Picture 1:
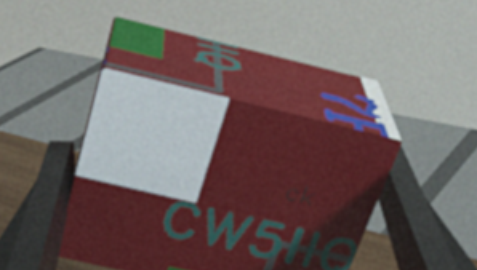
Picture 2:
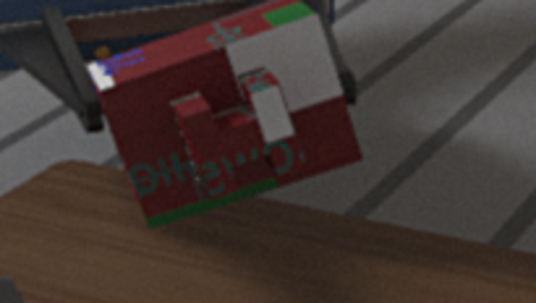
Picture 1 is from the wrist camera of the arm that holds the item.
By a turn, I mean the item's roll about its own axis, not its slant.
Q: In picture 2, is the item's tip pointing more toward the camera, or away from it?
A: Toward
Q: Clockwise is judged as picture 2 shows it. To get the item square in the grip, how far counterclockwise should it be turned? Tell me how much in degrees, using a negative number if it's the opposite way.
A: -14
